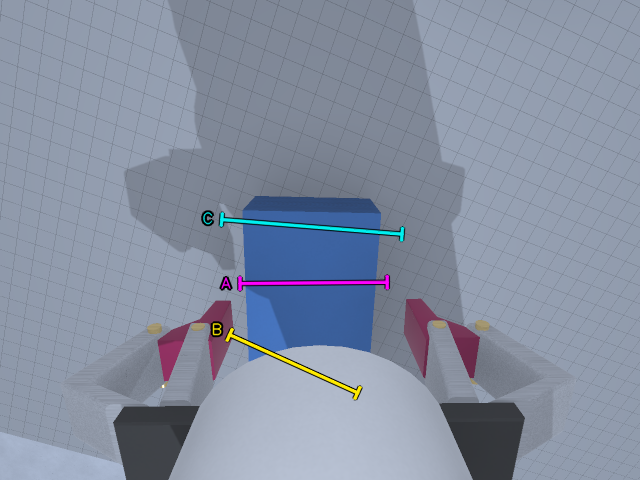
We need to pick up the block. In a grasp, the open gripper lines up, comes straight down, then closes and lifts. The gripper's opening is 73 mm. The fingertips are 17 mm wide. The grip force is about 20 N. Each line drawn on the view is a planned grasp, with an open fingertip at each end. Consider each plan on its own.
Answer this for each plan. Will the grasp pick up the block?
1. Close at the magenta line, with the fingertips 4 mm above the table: Yes
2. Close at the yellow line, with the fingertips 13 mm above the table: No
